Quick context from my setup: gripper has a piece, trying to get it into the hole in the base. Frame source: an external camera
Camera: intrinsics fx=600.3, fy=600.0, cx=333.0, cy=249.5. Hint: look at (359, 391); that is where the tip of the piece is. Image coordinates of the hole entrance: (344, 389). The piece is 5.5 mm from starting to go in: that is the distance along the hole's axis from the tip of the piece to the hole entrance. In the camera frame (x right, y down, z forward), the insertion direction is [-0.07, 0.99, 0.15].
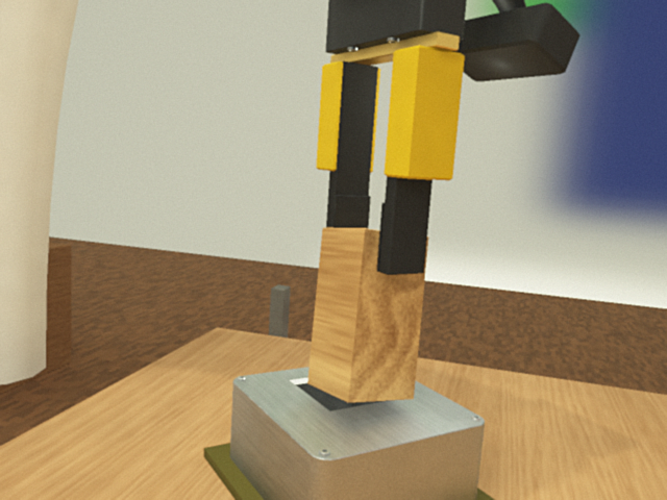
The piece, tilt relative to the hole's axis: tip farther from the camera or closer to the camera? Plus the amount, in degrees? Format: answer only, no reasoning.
closer, 9°
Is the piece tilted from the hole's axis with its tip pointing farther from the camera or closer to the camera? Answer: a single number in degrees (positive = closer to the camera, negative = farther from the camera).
9
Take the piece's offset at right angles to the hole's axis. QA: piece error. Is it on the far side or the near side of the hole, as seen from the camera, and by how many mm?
Near side, 15.5 mm
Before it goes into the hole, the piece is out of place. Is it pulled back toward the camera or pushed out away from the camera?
Pulled back
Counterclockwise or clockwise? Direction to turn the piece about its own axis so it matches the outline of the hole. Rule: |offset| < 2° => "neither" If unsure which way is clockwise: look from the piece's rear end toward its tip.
neither
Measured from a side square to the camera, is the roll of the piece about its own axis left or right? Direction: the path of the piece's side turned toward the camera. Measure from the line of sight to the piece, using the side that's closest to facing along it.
right
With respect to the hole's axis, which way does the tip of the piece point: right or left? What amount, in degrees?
left, 1°
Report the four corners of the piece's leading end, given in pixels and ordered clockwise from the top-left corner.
(307, 383), (368, 381), (413, 399), (348, 402)
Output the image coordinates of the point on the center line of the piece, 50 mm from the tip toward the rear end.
(368, 293)
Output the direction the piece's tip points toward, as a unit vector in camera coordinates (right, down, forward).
[-0.10, 1.00, -0.01]
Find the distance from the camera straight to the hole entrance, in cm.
33.0 cm
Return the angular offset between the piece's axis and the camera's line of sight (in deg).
78°
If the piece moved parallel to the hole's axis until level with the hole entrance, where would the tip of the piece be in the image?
(358, 401)
